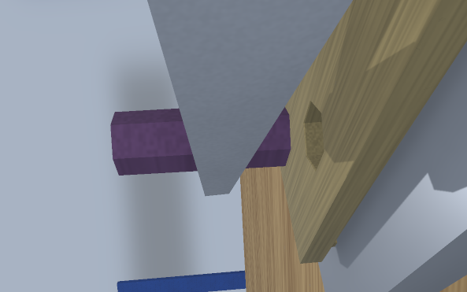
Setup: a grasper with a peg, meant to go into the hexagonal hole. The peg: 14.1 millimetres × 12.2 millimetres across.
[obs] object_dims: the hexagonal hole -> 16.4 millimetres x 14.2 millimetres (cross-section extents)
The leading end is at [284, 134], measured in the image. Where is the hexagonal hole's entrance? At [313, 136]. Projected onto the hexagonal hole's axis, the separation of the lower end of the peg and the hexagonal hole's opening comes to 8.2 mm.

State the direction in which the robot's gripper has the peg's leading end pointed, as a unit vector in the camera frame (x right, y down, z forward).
[1.00, -0.06, 0.00]
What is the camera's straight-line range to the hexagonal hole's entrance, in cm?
10.7 cm
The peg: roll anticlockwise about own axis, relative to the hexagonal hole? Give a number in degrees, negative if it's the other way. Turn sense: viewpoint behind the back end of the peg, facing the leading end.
-2
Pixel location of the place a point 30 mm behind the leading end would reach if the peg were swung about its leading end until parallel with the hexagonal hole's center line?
[149, 145]
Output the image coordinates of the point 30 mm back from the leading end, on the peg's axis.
[149, 142]
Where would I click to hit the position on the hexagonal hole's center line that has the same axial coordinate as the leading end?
[278, 138]
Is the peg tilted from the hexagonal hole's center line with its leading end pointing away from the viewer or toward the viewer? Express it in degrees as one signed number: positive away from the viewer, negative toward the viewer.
-1
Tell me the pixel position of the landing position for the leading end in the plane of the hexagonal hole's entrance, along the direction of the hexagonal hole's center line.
[320, 131]
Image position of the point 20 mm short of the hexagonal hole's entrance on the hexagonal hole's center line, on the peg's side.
[228, 142]
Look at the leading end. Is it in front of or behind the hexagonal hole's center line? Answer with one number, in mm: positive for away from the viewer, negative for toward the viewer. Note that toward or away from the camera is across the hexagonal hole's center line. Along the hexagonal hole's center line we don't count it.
-6
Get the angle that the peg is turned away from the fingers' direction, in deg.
90°
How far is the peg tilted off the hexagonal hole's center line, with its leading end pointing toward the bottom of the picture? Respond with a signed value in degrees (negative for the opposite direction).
+1
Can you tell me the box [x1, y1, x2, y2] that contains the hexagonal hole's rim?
[303, 102, 323, 168]
